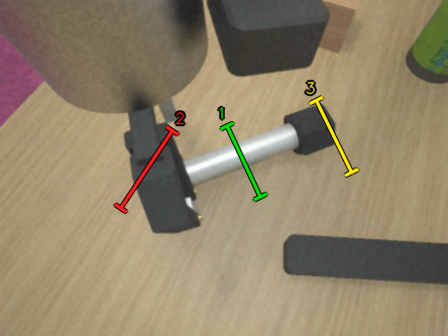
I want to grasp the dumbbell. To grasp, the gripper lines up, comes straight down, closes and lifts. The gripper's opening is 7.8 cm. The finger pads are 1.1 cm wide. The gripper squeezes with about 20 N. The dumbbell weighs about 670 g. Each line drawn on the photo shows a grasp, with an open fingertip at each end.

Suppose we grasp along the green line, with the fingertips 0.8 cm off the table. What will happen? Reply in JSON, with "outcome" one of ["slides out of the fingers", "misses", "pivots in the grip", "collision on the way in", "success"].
{"outcome": "success"}
